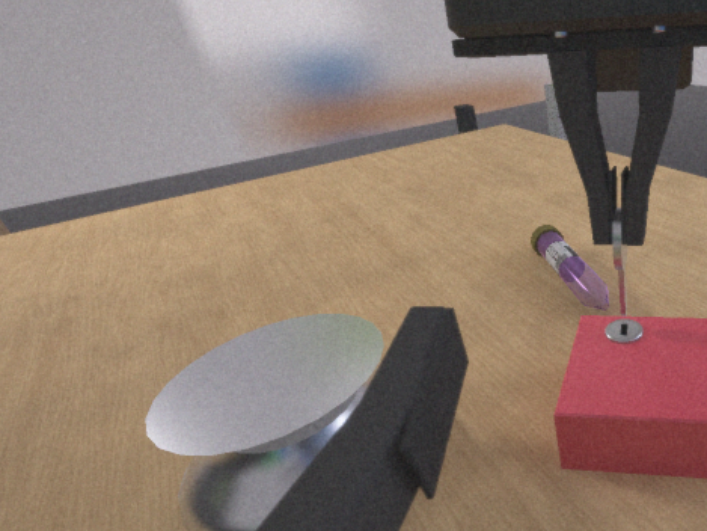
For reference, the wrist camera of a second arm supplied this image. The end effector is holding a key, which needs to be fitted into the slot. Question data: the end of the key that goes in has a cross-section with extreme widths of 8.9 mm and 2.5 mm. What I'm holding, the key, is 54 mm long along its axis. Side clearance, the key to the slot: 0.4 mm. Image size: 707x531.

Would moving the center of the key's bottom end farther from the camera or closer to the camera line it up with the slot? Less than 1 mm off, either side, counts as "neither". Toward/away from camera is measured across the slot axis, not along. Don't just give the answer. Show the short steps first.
Tip at (624, 314), slot at (624, 329)
Gap along the axis ≈ 6.4 mm
Pushed straight in, it lands at (624, 324)
Its miss has a component of 4.4 px farther from the camera
Scale that way ≈ 1.19 px/mm
Offset = 4.4 / 1.19 = 3.7 mm
Answer: closer
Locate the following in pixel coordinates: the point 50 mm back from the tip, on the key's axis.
(619, 219)
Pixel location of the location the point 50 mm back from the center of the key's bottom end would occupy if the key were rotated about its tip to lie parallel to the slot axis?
(620, 219)
